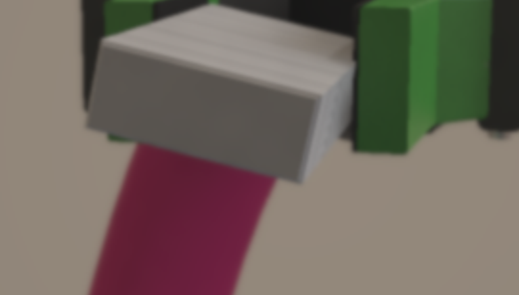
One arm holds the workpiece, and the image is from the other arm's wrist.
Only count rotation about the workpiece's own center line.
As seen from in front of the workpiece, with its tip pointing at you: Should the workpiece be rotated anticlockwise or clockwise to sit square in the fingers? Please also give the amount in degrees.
12° anticlockwise
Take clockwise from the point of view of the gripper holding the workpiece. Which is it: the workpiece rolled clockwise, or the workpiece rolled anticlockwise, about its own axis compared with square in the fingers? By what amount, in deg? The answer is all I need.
12° anticlockwise
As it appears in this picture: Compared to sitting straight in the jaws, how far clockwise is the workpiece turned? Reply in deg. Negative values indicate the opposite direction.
12
